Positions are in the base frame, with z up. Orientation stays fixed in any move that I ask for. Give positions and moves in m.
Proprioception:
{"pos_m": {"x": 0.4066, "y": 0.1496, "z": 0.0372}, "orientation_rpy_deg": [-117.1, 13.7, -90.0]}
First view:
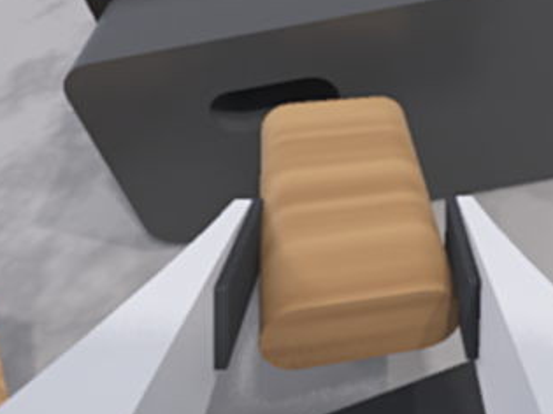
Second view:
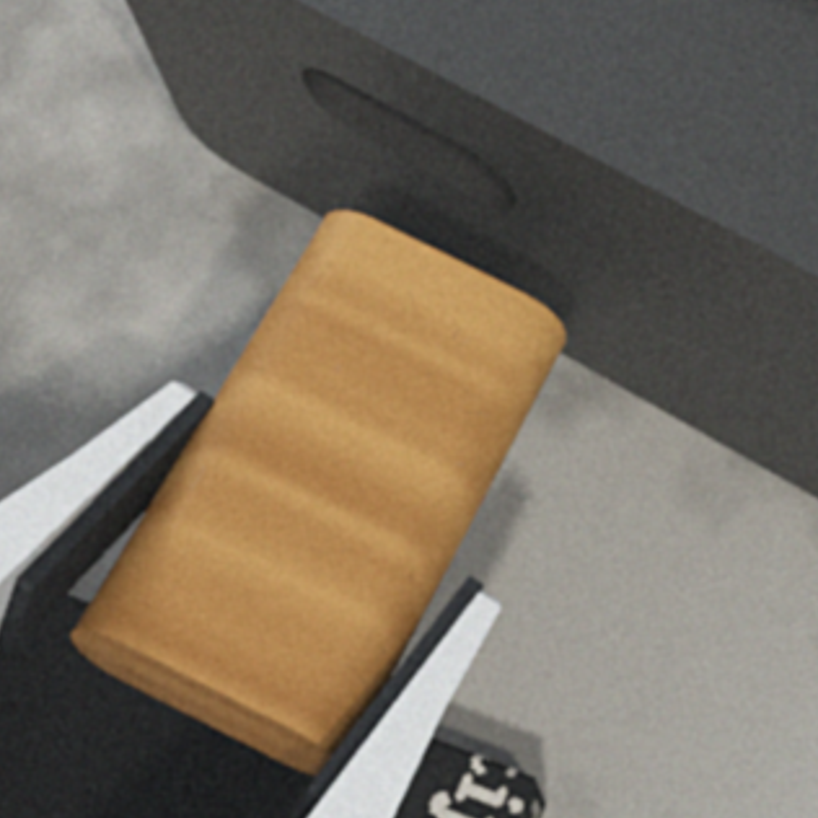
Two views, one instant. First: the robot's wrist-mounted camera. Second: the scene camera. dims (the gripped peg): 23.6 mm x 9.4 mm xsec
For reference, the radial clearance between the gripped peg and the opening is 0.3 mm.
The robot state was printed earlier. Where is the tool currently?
{"x": 0.4066, "y": 0.1496, "z": 0.0372}
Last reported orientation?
[-117.1, 13.7, -90.0]
